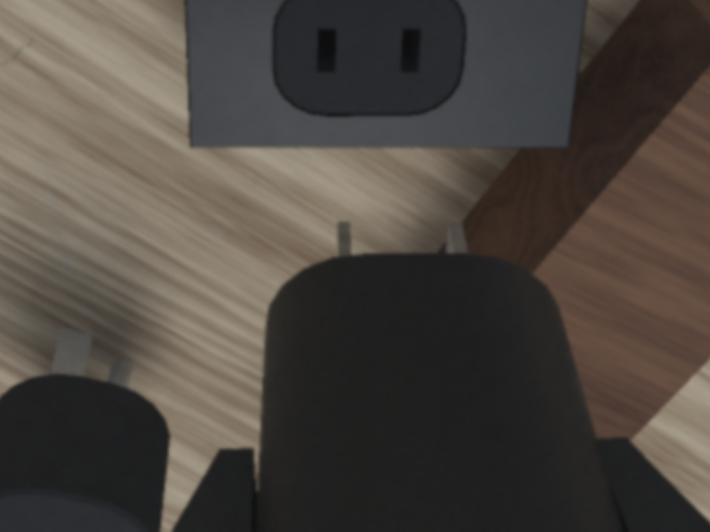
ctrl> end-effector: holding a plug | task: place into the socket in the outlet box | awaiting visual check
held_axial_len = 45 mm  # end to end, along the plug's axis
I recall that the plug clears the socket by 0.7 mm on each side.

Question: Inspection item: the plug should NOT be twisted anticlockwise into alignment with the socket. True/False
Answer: True
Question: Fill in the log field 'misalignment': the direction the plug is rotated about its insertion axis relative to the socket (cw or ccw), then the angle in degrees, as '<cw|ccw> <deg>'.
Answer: ccw 2
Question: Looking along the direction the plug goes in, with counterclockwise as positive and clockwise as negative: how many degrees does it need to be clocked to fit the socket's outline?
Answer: -2°
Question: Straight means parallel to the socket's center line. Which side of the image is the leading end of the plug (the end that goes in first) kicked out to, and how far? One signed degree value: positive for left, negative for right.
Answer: -3°
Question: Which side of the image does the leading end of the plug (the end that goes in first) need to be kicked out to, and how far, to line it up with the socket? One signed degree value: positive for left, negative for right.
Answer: 3°
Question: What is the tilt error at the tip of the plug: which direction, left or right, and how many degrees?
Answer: Right, 3°
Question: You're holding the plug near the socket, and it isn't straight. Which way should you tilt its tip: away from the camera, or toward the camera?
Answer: away
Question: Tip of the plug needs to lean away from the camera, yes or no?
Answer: Yes
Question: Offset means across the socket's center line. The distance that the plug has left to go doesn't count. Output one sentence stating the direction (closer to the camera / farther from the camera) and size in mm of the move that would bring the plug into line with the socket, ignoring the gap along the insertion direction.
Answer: Move it 2.5 mm closer to the camera.
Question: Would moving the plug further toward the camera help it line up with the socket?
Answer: Yes
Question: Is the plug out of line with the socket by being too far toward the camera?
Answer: No
